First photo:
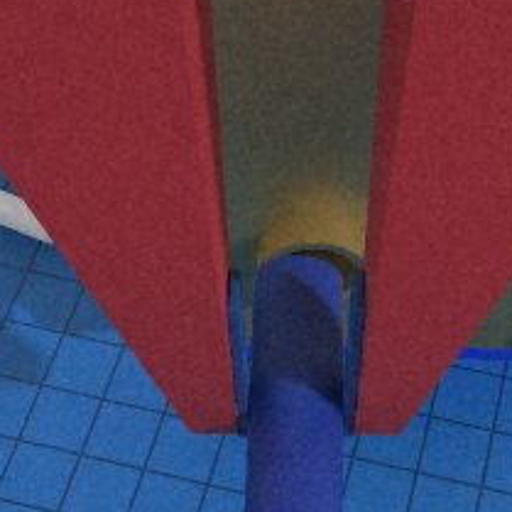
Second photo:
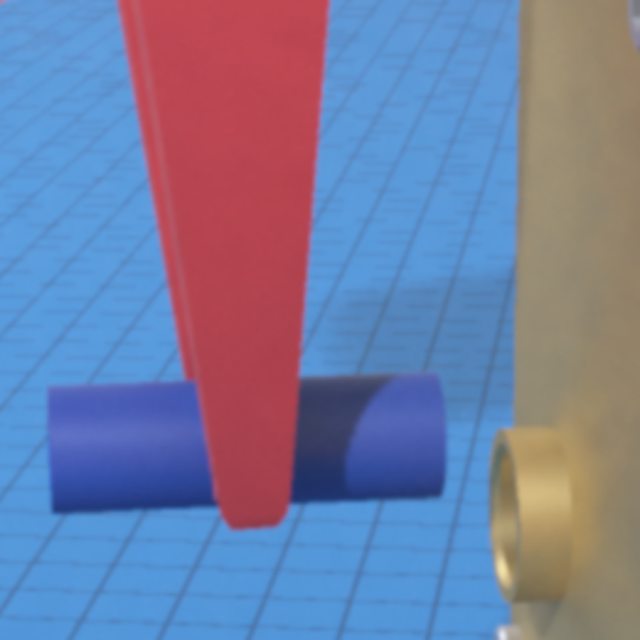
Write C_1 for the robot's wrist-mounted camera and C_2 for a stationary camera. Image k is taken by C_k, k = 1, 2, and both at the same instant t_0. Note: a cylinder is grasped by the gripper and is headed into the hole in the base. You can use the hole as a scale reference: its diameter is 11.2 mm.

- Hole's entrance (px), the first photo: (314, 278)
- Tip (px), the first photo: (298, 282)
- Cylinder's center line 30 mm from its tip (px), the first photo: (294, 506)
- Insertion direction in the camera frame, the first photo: [0.01, -0.88, 0.47]
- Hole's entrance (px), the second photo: (503, 515)
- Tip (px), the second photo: (436, 434)
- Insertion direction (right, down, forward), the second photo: [0.99, -0.04, 0.09]
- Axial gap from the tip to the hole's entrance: 6 mm
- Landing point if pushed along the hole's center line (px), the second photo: (500, 432)
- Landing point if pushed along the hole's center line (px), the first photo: (299, 245)
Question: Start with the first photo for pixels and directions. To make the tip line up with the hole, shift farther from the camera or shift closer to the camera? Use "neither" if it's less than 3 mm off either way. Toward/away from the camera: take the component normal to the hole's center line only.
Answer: Farther
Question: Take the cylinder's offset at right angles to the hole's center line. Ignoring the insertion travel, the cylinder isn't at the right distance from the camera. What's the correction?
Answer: Move it farther from the camera.
